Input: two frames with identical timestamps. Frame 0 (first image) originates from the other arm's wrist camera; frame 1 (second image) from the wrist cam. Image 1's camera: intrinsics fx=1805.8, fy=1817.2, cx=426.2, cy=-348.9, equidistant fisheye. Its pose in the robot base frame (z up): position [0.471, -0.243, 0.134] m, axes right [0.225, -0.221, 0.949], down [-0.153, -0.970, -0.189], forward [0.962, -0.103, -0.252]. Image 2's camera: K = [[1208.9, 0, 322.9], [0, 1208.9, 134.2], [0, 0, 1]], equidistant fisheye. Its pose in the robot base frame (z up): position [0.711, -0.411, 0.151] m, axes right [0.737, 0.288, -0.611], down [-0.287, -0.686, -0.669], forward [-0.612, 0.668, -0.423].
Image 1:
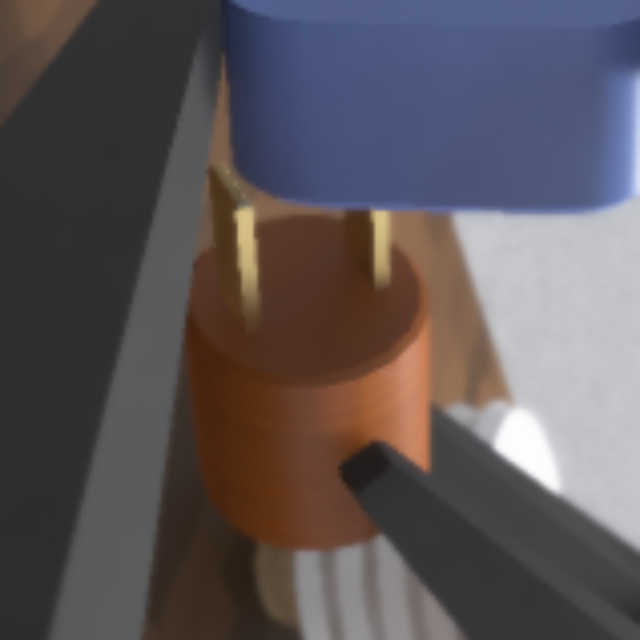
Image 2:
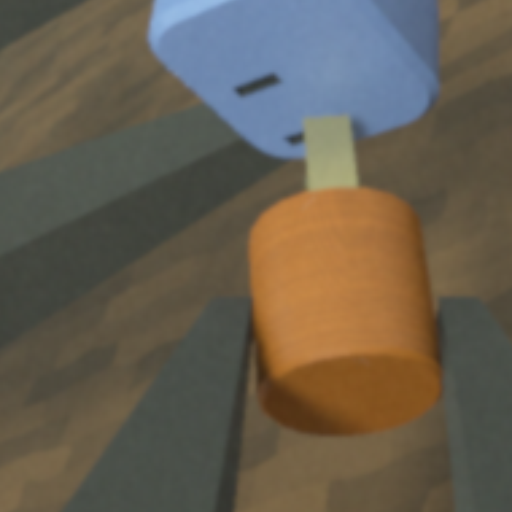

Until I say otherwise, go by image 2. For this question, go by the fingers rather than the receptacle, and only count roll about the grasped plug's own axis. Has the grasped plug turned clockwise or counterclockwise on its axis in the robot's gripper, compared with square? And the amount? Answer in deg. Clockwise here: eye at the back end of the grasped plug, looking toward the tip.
0 deg

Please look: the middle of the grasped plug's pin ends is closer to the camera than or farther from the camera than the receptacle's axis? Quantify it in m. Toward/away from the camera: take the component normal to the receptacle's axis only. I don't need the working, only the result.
0.004 m farther

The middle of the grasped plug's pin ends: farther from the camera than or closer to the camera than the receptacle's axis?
Farther

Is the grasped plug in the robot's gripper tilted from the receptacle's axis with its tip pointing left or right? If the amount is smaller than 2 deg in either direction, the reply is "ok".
Left

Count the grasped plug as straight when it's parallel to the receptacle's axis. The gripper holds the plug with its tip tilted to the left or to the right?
The tip is tilted to the left.

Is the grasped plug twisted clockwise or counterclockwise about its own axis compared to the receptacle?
Clockwise

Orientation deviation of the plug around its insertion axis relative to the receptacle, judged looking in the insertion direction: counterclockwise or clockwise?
clockwise

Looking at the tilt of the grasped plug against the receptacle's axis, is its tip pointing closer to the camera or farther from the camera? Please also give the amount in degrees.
4 deg farther

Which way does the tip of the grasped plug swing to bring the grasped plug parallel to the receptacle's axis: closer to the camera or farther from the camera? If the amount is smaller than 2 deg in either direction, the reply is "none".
Closer
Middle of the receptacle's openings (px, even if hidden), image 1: (379, 156)
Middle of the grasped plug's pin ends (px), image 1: (297, 162)
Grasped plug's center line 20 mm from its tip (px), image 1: (306, 327)
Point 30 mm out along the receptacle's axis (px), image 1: (386, 432)
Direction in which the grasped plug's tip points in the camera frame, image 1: [0.00, -0.92, -0.40]
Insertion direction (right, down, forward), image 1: [-0.01, -0.97, -0.26]
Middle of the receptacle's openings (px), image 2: (283, 110)
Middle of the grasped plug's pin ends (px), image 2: (326, 147)
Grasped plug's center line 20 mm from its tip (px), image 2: (338, 263)
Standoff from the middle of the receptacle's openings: 0.003 m
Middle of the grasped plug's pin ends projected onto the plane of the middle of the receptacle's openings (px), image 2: (327, 133)
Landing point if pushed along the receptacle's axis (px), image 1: (296, 137)
